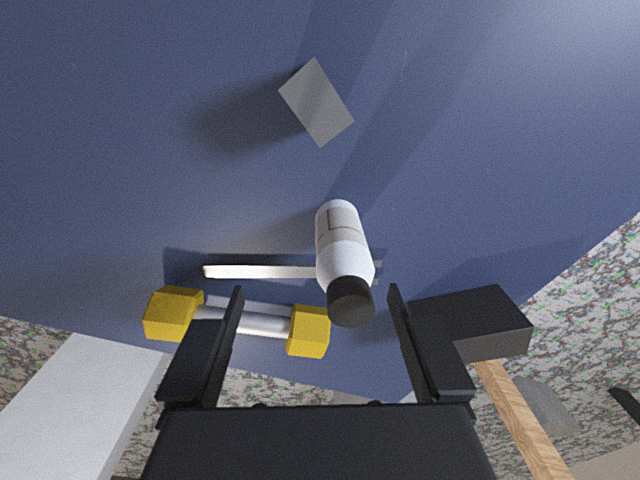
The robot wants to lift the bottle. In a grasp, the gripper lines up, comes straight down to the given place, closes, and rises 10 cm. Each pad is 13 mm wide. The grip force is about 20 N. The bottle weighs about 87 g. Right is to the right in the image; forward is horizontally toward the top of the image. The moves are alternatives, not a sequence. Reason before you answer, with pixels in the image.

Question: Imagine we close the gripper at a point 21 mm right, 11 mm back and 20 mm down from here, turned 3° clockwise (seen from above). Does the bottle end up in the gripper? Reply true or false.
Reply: Open fingertips: [286, 279] and [409, 282]
Their height above the table: 94 mm
Way in: clear.
The fingers overlap it by 18 mm from their tips.
Width at the pads: 27 mm
Once gripped, the pads press on it about 5° from head-on.
Weight: about 87 g
Center of mass: [341, 249], 8 mm horizontally from the middle of where it's gripped
The pads can hold that.
Answer: true

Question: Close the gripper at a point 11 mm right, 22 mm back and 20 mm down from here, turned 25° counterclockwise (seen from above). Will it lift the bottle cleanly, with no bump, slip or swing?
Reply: Open fingertips: [281, 312] and [390, 274]
Their height above the table: 94 mm
Way in: clear.
The fingers overlap it by 19 mm from their tips.
Width at the pads: 30 mm
Once gripped, the pads press on it head-on.
Weight: about 87 g
Center of mass: [341, 249], 0 mm horizontally from the middle of where it's gripped
The pads can hold that.
Answer: Yes.

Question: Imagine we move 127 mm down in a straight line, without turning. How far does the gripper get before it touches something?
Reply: Path of the gripper's tip: [316, 291] to [314, 195]
Height above the table: 114 mm to -13 mm
After 60 mm, the body of the gripper hits the bottle at [345, 296].
Answer: About 60 mm

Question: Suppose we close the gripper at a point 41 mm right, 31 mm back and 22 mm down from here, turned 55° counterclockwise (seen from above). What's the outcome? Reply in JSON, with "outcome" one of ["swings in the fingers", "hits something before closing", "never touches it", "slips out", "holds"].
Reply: Open fingertips: [342, 331] and [419, 264]
Their height above the table: 92 mm
Way in: clear.
Between the pads: nothing. They close 4 mm to the side of it.
Answer: {"outcome": "never touches it"}

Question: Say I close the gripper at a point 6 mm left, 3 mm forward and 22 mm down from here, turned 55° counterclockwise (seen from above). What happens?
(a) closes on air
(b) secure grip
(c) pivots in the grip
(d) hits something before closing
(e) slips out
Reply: Open fingertips: [273, 300] and [344, 215]
Their height above the table: 92 mm
Way in: clear.
Between the pads: nothing. They close 13 mm to the side of it.
Answer: a

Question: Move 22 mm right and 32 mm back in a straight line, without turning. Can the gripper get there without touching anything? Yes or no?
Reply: Path of the gripper's tip: [316, 291] to [353, 329]
Height above the table: 114 mm to 114 mm
Nothing is in the way.
Answer: Yes

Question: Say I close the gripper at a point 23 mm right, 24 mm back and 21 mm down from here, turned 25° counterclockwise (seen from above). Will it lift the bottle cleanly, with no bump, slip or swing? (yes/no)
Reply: Open fingertips: [298, 313] and [408, 275]
Their height above the table: 93 mm
Way in: clear.
The fingers overlap it by 20 mm from their tips.
Width at the pads: 27 mm
Once gripped, the pads press on it head-on.
Weight: about 87 g
Center of mass: [341, 249], 6 mm horizontally from the middle of where it's gripped
The pads can hold that.
Answer: yes
